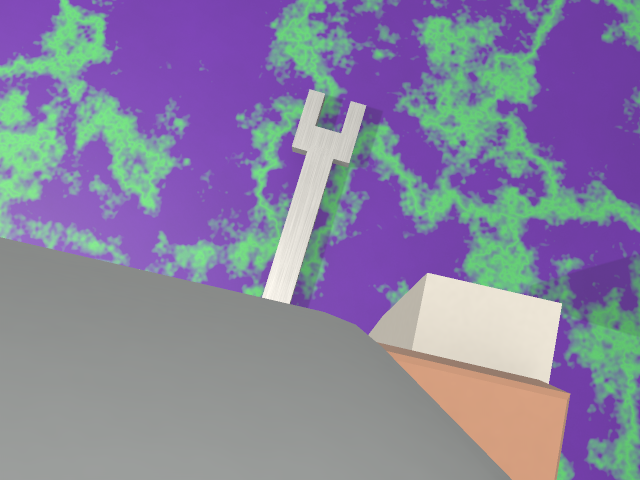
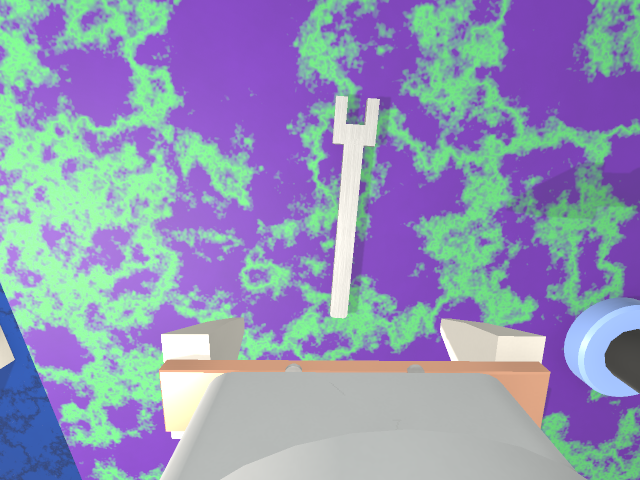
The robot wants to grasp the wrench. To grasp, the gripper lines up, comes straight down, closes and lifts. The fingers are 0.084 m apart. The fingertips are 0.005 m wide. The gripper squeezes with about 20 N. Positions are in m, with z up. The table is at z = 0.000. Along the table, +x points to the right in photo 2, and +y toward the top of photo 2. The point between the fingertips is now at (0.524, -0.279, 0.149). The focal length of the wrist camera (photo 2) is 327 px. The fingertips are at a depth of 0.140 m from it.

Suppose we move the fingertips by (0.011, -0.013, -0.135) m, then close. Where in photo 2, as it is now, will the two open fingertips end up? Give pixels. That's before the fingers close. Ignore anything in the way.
(294, 264) and (394, 264)

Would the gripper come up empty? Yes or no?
Yes

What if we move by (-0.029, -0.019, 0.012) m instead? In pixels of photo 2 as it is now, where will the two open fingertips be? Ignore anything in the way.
(169, 380) and (376, 381)

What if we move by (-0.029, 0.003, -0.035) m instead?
(204, 288) and (363, 289)

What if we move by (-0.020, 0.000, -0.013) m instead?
(207, 311) and (387, 312)

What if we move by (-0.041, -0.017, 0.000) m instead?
(153, 359) and (344, 360)

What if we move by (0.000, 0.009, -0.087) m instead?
(272, 253) and (395, 253)

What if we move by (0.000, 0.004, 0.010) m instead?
(238, 326) and (450, 327)

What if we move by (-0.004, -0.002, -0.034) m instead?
(250, 297) and (409, 298)

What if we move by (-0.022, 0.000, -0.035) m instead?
(218, 293) and (376, 294)
